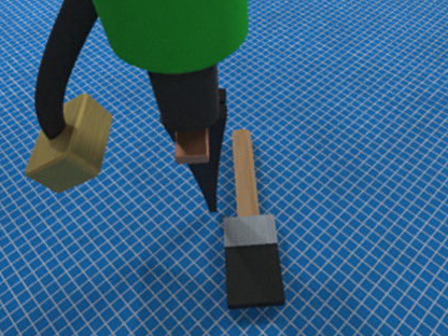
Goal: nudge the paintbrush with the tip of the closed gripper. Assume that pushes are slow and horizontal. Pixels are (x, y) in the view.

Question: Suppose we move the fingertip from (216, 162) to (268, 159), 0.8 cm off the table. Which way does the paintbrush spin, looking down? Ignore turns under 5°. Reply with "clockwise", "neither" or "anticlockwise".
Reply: clockwise
